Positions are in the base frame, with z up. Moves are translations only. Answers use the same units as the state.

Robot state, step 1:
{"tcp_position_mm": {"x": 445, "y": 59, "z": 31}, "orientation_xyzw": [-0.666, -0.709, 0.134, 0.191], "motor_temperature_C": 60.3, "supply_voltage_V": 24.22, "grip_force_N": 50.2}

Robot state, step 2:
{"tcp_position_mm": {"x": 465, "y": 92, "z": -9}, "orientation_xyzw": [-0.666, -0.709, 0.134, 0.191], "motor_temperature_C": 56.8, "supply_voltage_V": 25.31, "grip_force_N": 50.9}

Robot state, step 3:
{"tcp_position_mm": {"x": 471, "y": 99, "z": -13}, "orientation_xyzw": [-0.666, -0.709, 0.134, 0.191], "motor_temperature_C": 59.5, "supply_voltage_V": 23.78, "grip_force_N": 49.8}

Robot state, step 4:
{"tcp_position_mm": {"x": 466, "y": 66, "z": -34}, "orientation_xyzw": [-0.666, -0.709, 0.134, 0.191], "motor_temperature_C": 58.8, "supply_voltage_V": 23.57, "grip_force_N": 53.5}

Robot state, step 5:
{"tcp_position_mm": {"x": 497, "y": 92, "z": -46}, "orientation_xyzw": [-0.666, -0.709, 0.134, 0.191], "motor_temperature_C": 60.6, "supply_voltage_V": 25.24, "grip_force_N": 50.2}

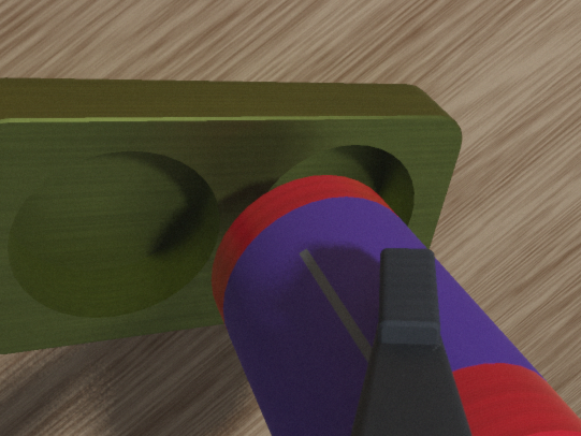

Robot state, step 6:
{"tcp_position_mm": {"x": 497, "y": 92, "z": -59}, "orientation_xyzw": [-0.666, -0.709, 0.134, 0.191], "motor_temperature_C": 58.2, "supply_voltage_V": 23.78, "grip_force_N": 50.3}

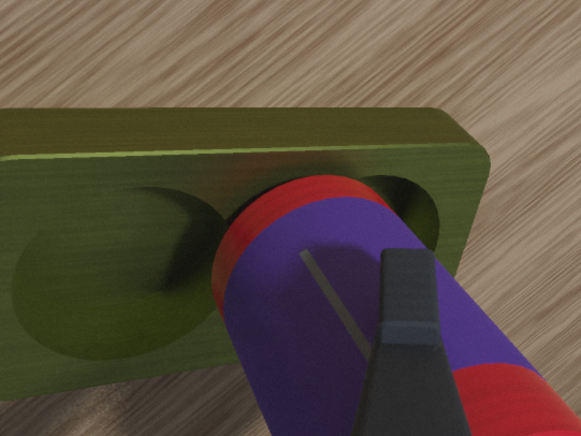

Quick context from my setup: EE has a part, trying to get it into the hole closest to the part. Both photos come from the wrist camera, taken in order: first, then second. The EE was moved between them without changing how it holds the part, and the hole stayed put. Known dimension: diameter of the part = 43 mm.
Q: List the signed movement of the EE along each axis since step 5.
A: {"x": 0, "y": 0, "z": -13}
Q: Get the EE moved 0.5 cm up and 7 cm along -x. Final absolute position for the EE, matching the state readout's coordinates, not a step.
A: {"x": 427, "y": 92, "z": -54}
